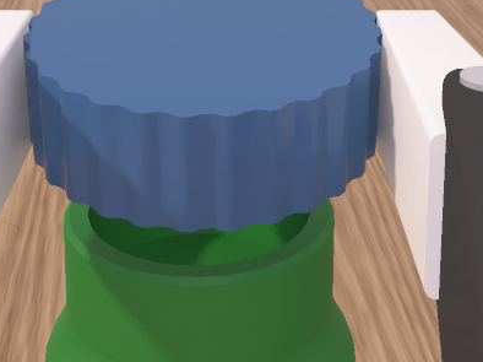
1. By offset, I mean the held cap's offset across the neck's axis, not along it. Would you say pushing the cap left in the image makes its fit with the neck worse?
No
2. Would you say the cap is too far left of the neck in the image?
No
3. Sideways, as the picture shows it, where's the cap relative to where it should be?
Too far right
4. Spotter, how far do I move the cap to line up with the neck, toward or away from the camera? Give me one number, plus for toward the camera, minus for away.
-6 mm
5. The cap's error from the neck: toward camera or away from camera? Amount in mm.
Toward camera, 6 mm.
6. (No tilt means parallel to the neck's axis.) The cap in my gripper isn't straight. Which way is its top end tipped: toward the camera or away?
Toward the camera.
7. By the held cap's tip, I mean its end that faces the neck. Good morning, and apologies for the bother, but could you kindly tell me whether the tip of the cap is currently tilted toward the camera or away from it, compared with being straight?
Away
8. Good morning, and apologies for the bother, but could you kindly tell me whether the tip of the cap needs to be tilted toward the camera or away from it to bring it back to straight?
Toward
